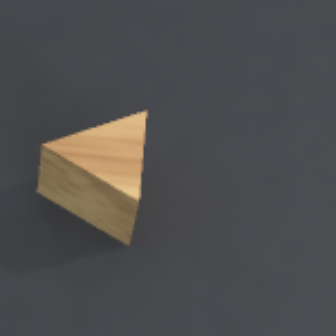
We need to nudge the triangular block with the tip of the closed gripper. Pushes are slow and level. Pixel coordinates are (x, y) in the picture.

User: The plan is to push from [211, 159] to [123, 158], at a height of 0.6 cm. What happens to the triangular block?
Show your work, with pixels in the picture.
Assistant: In the picture, it goes mostly left.
The center of mass is at [105, 175]. Projected to the push's height, it's at [102, 191].
The push's line passes above the center of mass.
Pushing left, above the center of mass, turns it counterclockwise.
Answer: It slides, and turns counterclockwise by about 30° (seen from above).
